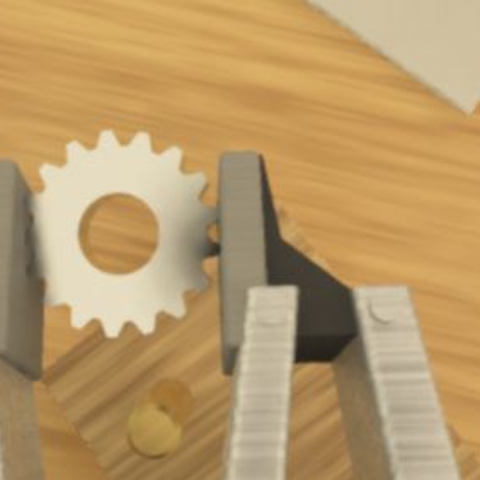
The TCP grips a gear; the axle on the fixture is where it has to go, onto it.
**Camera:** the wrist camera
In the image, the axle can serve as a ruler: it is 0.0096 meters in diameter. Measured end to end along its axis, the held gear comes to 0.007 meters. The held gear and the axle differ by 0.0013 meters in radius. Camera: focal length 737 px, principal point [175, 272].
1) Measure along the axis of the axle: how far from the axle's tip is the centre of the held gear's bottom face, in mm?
Can't tell exactly from nearly end-on: probably 2 to 16 mm. A look from the side would settle it.
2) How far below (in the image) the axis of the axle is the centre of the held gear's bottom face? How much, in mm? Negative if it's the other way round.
-33.1
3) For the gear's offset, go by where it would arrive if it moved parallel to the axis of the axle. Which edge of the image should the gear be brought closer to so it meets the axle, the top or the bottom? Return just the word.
bottom
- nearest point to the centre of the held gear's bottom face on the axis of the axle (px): [145, 446]
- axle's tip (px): [152, 432]
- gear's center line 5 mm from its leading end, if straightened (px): [121, 232]
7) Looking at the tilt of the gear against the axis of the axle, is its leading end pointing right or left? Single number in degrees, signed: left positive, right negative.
-1.3
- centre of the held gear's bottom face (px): [126, 235]
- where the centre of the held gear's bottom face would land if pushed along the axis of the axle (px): [135, 239]
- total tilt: 3.0°
